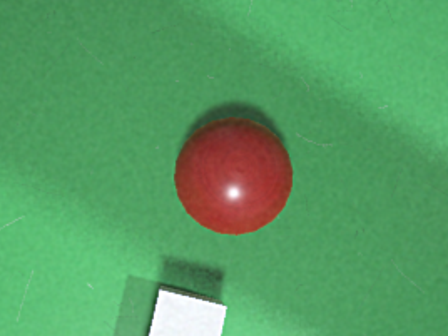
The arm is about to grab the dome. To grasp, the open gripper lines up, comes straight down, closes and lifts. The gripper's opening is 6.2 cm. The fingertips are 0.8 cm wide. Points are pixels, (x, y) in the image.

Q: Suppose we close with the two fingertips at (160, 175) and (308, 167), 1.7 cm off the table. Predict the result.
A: It slips out of the fingers as they lift.
